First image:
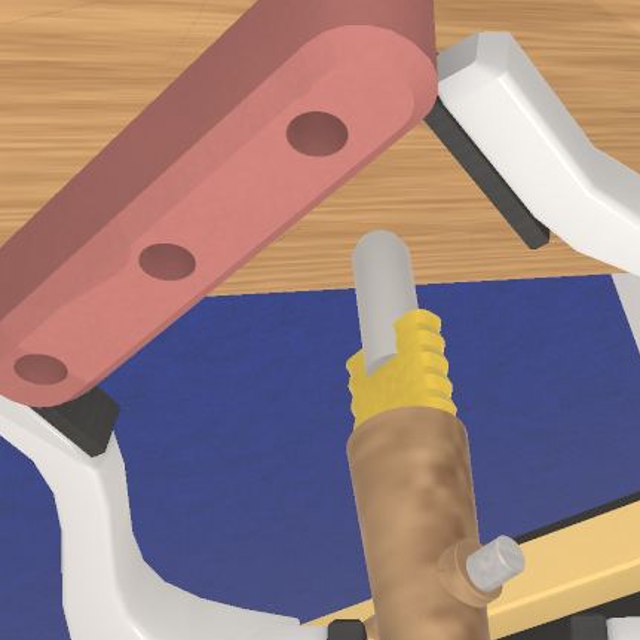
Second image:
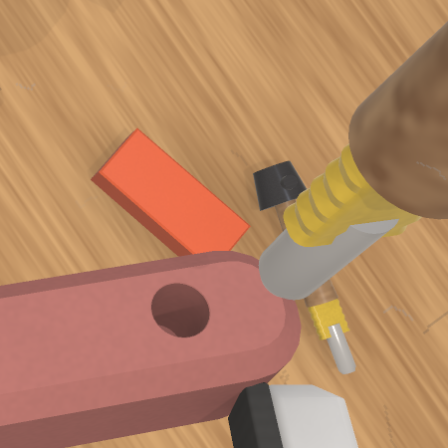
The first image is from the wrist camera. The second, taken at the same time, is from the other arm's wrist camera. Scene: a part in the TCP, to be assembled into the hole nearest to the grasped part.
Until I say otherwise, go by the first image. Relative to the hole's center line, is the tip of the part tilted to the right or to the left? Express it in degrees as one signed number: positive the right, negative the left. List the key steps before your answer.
Tip at [378, 245]
30 mm back along its center line: [421, 543]
If it were straight, that would be at [384, 548]
The difference has a component of 36.8 px to the right
At about 13.84 px/mm, that's 36.8 / 13.84 = 2.7 mm
Its rear end leans asin(2.7 / 30) = 5° that way, so its tip points to the left
Final answer: -5

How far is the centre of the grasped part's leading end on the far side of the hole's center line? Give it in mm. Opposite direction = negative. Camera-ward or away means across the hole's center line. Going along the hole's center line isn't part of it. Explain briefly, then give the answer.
The first image: tip at [378, 245], hole at [317, 135]
The second image: tip at [281, 277], hole at [180, 309]
Let g be the gap along the axis, d the offset away from the first image's camera, and s the offset to the right in the first image
s ≈ 5.5 mm
In the first image it looks 9.2 mm out along the axis: 0.67 g + 0.74 d - 0.02 s = 9.2
In the second image it looks 6.6 mm out along the axis: 0.45 g - 0.89 d - 0.06 s = 6.6
Solving: g = 14.4 mm, d = -0.5 mm
Final answer: -0.5

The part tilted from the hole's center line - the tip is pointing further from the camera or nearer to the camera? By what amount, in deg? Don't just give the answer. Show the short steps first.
Tip at [378, 245]
30 mm back along its center line: [421, 543]
If it were straight, that would be at [384, 548]
The difference has a component of 3.4 px nearer to the camera
At about 7.2 px/mm, that's 3.4 / 7.2 = 0.5 mm
Its rear end leans asin(0.5 / 30) = 1° that way, so its tip points further from the camera
Final answer: further, 1°
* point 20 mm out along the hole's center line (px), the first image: [313, 298]
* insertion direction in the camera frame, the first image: [-0.06, -0.77, 0.64]
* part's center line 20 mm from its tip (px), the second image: [411, 160]
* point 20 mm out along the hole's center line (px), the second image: [239, 212]
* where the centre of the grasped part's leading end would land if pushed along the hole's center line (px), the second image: [232, 339]
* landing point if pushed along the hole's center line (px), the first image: [376, 131]
